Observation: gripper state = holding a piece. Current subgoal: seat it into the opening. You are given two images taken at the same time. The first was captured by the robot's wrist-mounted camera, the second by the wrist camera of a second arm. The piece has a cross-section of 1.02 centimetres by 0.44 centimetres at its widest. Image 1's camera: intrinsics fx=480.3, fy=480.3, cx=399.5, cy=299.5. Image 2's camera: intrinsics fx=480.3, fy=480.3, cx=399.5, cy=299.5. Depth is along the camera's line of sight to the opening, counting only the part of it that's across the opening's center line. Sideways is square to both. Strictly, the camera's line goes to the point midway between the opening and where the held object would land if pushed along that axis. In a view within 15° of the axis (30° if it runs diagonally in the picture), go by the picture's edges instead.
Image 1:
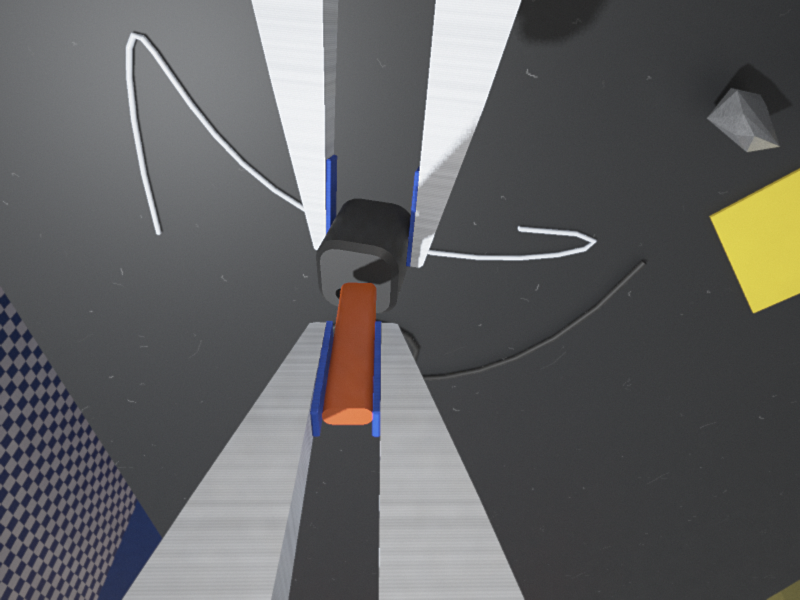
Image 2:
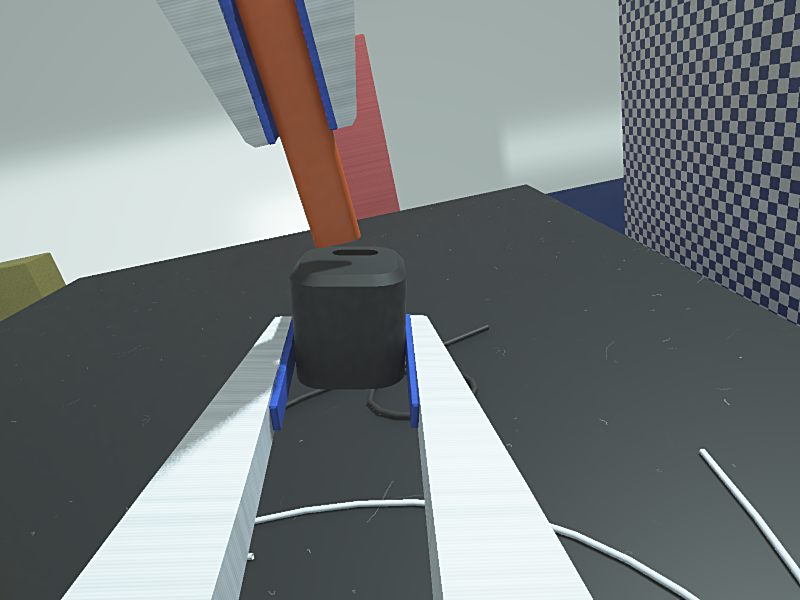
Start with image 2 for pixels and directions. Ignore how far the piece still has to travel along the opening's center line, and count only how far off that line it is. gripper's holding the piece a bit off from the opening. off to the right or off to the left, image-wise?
to the left
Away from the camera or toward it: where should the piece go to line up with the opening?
Away from it
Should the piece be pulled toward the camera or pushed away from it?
pushed
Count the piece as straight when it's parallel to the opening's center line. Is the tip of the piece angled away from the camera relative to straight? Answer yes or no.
yes
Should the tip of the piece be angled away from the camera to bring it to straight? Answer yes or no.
no
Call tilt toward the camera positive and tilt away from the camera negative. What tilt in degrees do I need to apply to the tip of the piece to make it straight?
+10°
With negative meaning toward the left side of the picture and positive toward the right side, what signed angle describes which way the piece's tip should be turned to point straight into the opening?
-13°
